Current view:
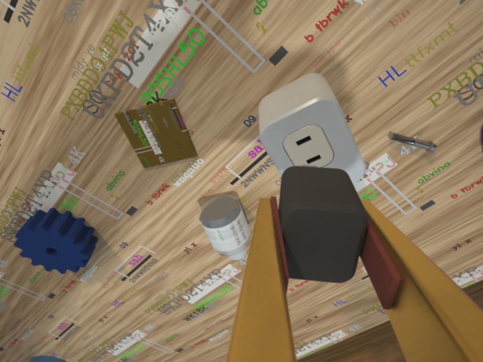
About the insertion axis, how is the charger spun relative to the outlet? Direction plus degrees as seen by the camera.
CW 31.6°
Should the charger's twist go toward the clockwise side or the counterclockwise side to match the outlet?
counterclockwise
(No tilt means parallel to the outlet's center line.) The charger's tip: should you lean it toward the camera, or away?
toward
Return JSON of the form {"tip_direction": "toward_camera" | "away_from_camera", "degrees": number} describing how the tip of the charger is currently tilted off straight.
{"tip_direction": "away_from_camera", "degrees": 11.6}
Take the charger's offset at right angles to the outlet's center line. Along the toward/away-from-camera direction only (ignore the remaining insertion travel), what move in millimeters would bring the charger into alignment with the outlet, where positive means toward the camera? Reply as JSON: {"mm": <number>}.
{"mm": -2.5}
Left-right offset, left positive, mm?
3.9 mm
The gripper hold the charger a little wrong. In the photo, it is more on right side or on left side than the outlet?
Left side
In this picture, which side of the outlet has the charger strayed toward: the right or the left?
It has strayed toward the left.
